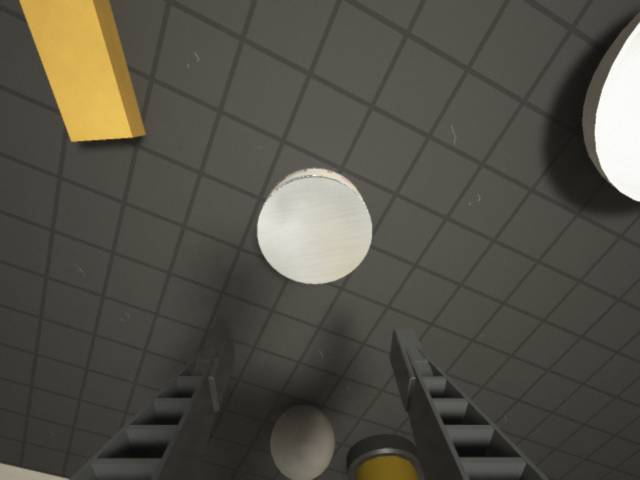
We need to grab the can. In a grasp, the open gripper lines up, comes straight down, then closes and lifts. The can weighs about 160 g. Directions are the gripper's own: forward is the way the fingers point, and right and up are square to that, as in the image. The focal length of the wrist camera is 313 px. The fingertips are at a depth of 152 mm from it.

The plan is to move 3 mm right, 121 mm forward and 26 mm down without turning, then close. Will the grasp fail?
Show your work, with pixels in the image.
Open fingertips: [273, 268] and [360, 269]
Their height above the table: 9 mm
Way in: clear.
The fingers overlap it by 26 mm from their tips.
They meet a corner or a slope.
That's too steep for friction to hold.
Answer: Yes
